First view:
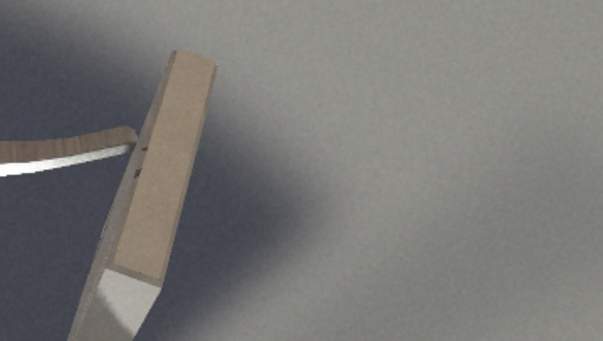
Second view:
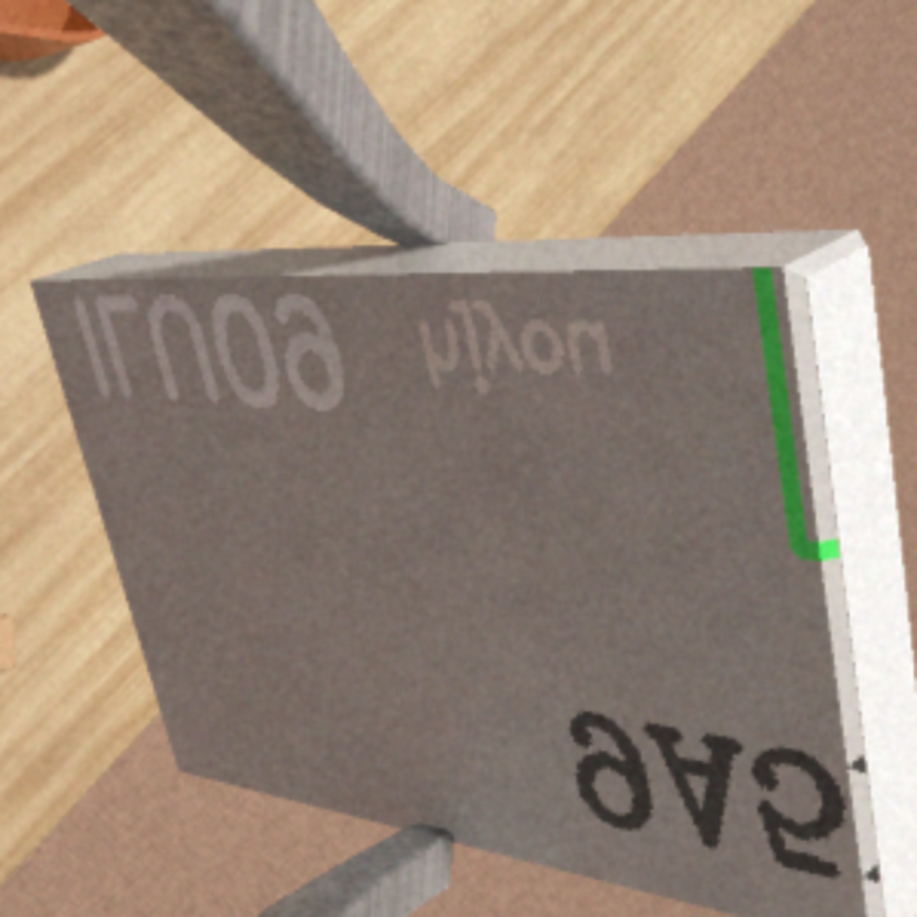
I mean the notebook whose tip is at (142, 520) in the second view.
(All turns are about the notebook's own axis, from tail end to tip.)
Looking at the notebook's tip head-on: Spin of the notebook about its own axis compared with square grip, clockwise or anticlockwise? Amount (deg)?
23° clockwise
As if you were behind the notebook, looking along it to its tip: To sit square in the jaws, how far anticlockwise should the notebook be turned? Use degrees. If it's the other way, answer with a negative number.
-23
